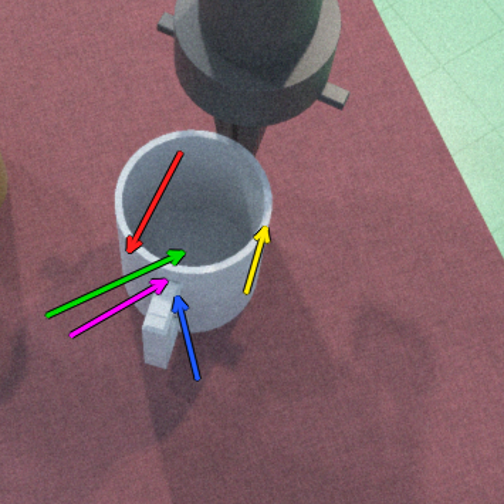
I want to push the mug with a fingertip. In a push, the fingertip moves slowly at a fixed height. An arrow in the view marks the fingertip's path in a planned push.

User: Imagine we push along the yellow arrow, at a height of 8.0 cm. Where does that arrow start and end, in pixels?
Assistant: From (246, 292) to (265, 228)

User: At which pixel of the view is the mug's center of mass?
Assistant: (188, 251)

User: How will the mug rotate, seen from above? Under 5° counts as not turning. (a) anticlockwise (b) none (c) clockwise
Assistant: a
